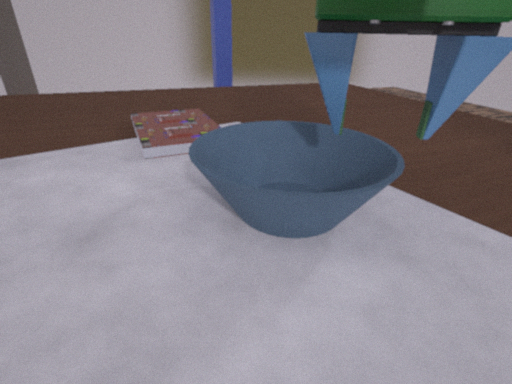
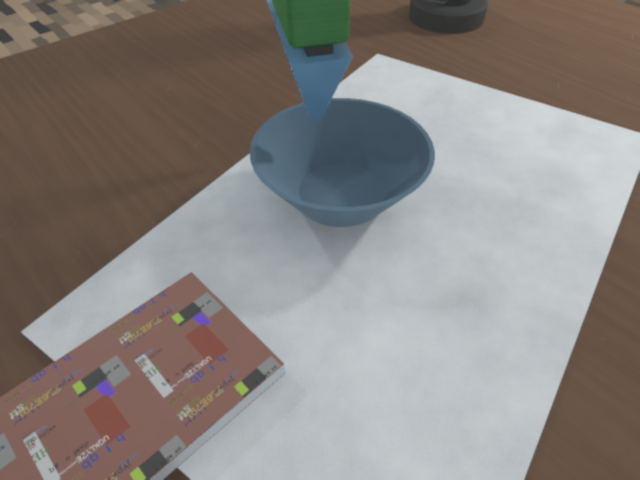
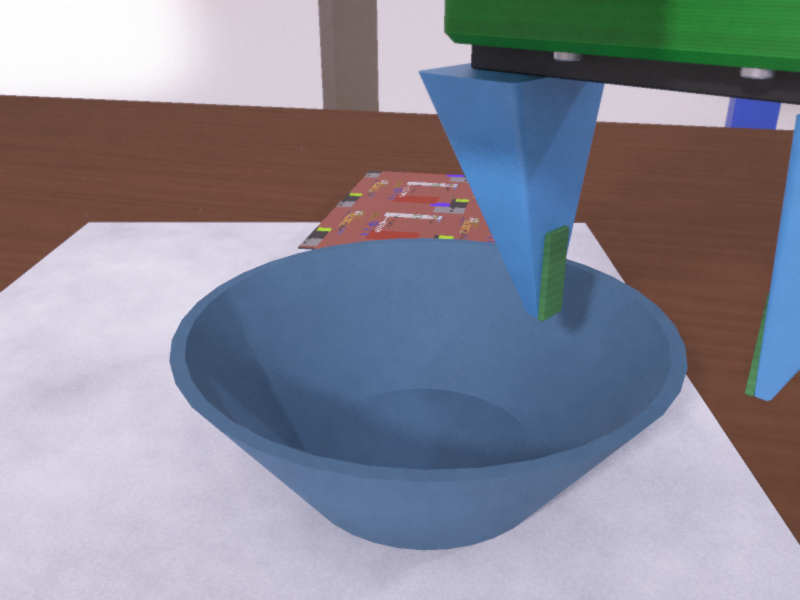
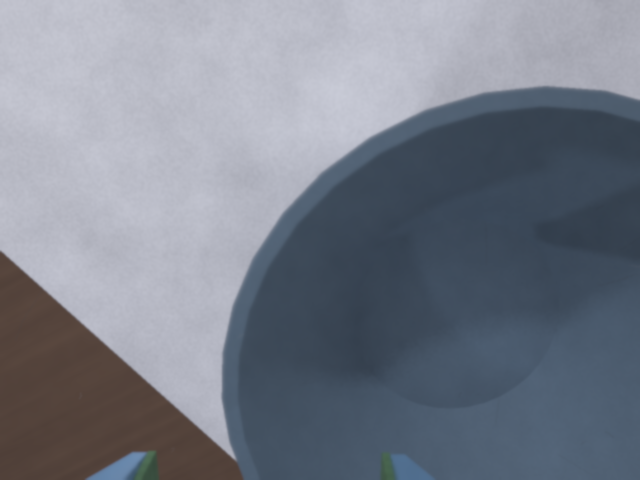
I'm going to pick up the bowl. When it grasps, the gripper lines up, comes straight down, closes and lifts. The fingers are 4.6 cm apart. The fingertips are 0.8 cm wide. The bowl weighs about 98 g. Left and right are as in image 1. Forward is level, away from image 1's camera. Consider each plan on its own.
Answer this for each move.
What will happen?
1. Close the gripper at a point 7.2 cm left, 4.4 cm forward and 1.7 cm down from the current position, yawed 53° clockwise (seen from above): It swings in the fingers, since they grip too far from its center of mass.
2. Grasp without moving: The fingers miss it, and close on air.
